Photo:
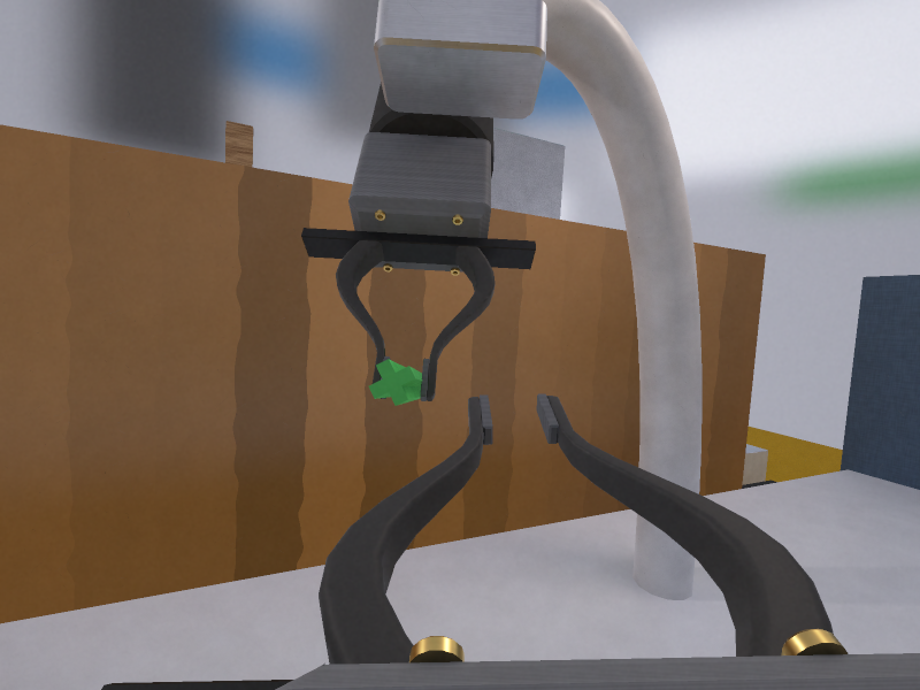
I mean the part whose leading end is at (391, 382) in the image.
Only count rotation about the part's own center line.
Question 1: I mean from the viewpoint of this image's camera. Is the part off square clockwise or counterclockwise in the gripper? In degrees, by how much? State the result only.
Counterclockwise, 29°
